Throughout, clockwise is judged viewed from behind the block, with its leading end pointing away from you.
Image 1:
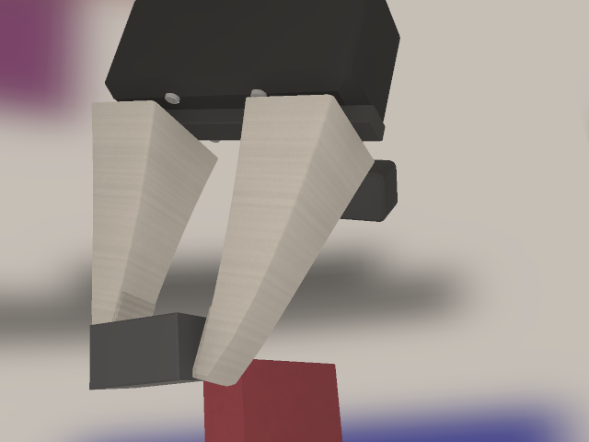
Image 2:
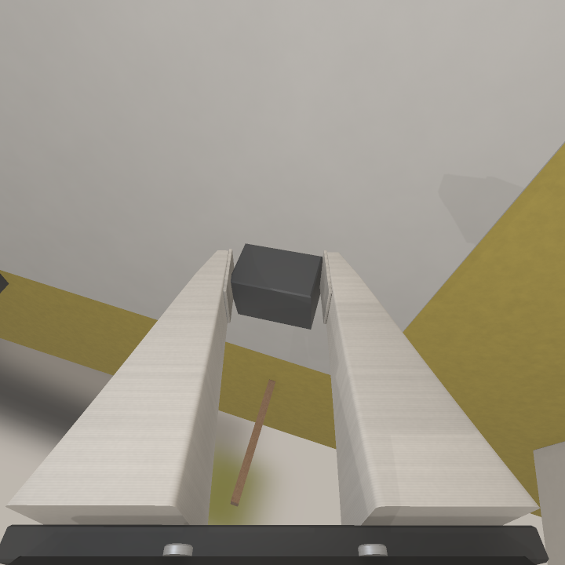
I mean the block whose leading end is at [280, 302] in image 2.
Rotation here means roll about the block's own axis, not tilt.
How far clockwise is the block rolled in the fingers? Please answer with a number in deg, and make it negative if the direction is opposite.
16
